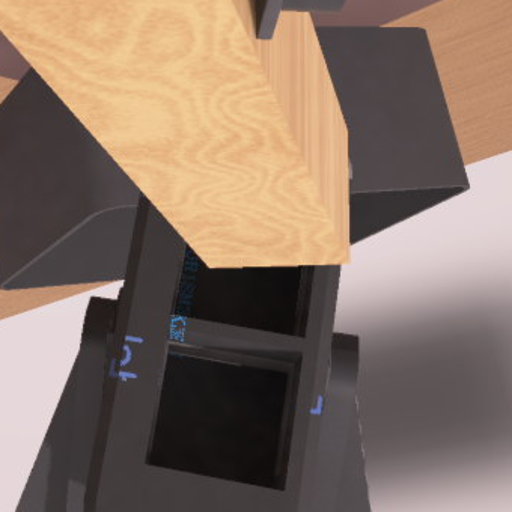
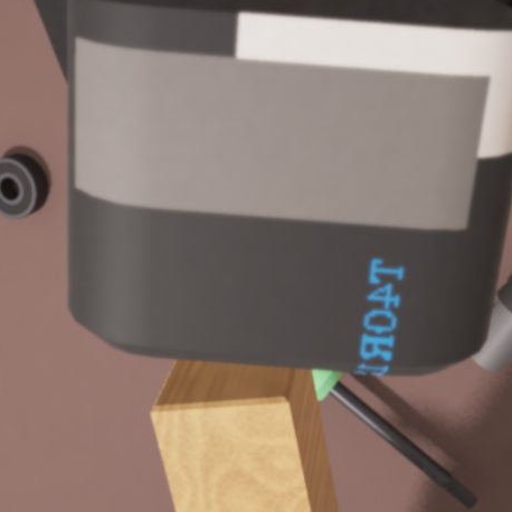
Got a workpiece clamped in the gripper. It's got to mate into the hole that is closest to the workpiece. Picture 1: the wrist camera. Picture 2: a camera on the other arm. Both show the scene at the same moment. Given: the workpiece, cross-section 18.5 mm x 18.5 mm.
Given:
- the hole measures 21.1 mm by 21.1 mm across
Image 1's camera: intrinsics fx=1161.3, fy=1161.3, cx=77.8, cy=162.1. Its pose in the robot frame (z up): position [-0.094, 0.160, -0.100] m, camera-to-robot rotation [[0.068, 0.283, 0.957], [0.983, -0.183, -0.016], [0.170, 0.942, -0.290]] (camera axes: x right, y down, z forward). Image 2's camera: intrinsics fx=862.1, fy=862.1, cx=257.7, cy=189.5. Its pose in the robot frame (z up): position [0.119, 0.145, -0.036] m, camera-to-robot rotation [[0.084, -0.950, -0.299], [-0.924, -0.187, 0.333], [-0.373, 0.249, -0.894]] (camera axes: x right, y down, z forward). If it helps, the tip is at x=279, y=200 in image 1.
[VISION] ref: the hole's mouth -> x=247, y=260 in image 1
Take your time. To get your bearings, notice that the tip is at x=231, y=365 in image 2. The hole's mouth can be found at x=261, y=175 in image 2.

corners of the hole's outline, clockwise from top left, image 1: x=191, y=187, x=322, y=208, x=305, y=338, x=170, y=314
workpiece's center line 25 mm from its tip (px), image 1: x=242, y=134
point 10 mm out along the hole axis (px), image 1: x=251, y=245
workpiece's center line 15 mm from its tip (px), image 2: x=251, y=456
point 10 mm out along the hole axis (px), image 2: x=256, y=248
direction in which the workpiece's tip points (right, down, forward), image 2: [-0.18, -0.93, -0.31]
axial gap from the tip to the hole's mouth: 28.7 mm
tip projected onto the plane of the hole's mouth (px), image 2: x=245, y=169
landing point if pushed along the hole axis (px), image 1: x=262, y=251

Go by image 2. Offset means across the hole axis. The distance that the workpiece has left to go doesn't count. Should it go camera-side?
Yes.

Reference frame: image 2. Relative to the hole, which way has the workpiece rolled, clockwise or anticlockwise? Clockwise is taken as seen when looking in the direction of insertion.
anticlockwise

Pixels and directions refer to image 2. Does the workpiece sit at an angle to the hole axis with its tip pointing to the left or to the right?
left

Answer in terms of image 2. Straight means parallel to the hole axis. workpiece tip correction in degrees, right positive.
15

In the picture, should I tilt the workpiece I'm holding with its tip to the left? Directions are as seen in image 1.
Yes

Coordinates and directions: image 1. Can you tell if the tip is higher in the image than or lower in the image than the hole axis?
higher

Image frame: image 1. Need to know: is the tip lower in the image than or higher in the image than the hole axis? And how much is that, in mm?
1.5 mm higher
